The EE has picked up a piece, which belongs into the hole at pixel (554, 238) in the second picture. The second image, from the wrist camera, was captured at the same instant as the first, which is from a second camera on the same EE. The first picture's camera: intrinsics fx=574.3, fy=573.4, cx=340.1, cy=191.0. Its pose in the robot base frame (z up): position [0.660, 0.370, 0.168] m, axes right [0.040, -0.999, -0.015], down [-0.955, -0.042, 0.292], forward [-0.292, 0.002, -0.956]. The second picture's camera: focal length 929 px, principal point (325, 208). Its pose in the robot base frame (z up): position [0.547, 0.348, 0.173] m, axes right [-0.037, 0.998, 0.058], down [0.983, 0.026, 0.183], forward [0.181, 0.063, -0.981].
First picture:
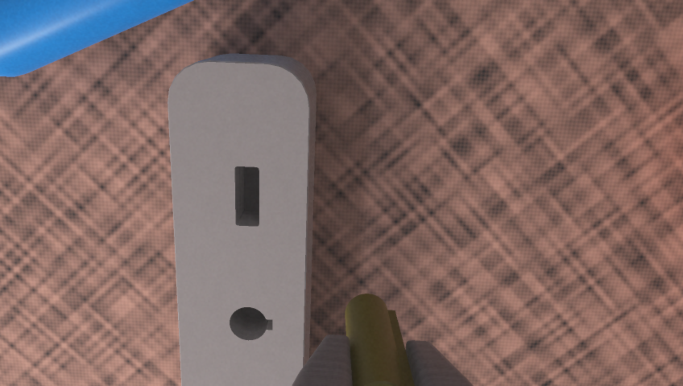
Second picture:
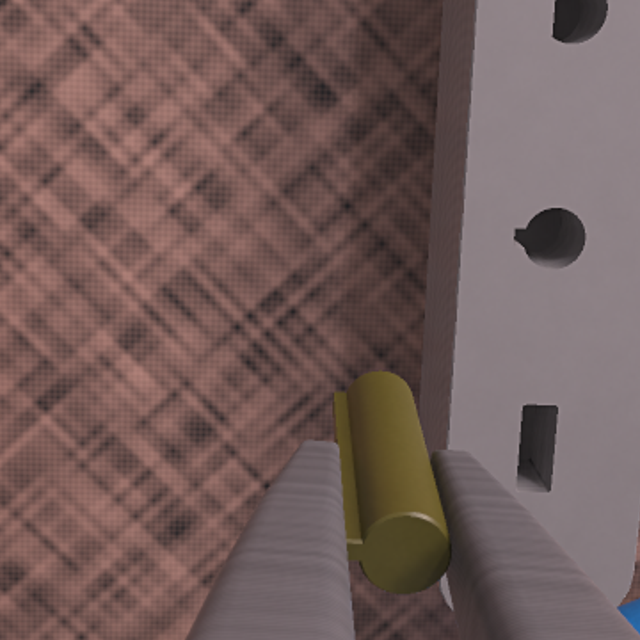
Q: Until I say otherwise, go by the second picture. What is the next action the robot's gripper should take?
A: Tilt the piece's rear end 2 degrees to the right and 3 degrees toward the top of the picture, pivoting on its leading end. Turn it 3 degrees anticlockwise, as seen from its rear end. Move the piece 31 mm to the right and 17 mm toward the top of the picture. Then slide it straight in.
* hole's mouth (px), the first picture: (248, 323)
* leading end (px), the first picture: (366, 312)
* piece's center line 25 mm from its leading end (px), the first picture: (375, 373)
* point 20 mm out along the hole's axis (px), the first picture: (234, 366)
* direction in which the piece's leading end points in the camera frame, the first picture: [-0.02, -0.24, 0.97]
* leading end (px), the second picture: (378, 402)
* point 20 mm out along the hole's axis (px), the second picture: (596, 269)
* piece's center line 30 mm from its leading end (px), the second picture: (400, 525)
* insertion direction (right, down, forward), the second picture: [-0.06, -0.18, 0.98]
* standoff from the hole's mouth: 25 mm
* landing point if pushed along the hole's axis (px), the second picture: (361, 344)
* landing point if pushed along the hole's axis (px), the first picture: (363, 266)
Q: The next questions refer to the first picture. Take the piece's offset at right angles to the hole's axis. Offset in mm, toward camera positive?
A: 22 mm
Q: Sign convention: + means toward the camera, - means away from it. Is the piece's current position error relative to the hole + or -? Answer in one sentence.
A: The error is +.
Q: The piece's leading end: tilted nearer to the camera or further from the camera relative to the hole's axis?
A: further
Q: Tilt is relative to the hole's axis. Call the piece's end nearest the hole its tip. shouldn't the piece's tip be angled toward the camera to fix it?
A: yes
